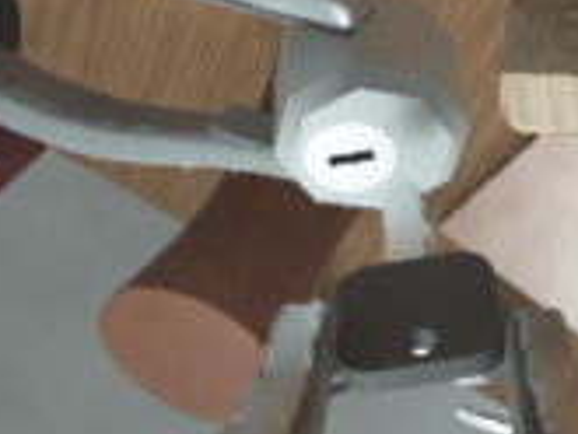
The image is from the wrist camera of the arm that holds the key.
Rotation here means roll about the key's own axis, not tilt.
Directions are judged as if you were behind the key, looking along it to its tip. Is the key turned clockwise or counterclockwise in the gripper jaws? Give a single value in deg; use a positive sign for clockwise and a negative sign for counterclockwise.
-10
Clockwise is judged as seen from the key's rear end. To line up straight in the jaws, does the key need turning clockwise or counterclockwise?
clockwise
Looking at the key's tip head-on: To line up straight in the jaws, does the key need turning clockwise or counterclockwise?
counterclockwise
